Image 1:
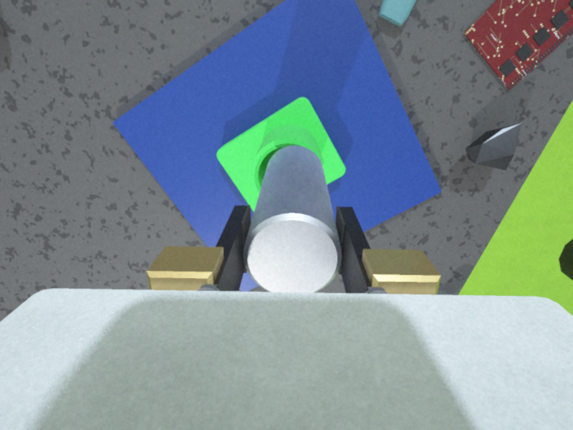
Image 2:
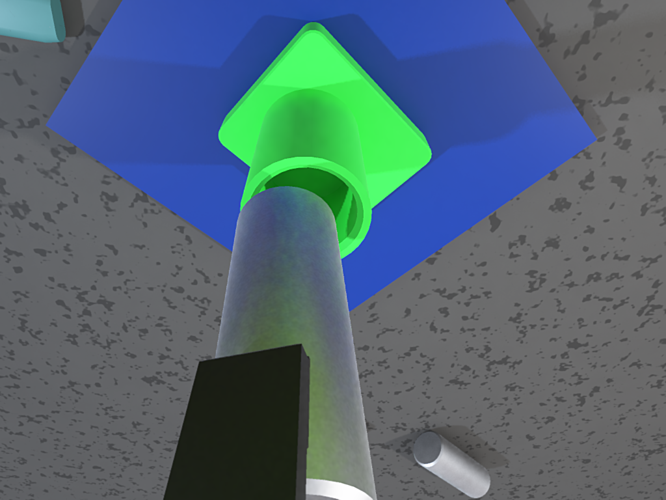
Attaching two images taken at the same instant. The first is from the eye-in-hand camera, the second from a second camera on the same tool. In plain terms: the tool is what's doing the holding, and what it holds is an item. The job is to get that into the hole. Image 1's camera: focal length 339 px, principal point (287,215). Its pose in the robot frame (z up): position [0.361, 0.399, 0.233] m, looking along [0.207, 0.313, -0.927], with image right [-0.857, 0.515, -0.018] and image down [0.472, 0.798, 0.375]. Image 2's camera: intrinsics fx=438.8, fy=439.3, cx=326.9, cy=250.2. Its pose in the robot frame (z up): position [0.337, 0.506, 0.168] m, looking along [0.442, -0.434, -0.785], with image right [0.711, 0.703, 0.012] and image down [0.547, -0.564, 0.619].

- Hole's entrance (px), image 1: (288,177)
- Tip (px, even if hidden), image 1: (294,173)
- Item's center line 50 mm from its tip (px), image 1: (293,211)
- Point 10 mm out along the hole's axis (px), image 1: (287,182)
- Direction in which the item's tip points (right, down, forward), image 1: [0.03, -0.43, 0.90]
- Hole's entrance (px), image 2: (306,216)
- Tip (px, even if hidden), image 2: (286,226)
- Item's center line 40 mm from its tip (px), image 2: (286,319)
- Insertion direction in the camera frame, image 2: [-0.01, -0.62, 0.78]
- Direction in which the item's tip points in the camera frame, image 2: [-0.07, -0.62, 0.78]
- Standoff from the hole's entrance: 9 mm
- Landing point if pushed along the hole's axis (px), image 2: (288,210)
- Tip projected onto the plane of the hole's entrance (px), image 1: (294,168)

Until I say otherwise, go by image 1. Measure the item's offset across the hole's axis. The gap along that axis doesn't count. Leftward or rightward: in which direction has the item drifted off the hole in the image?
Rightward

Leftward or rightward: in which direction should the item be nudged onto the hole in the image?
Leftward

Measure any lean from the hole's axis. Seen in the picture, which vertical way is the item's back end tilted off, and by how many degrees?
Down, 3°

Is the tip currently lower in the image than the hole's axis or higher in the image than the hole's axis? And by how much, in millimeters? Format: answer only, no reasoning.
Higher, 5 mm

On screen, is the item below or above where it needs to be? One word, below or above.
above
